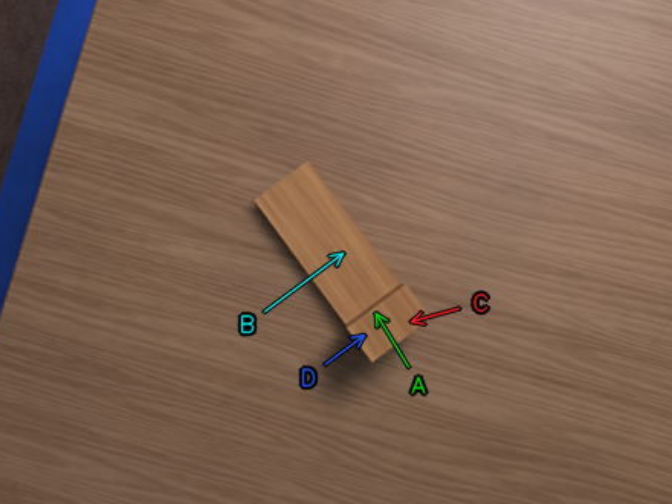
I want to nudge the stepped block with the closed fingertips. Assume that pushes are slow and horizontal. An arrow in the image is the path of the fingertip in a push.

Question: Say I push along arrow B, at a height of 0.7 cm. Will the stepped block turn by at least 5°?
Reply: Yes
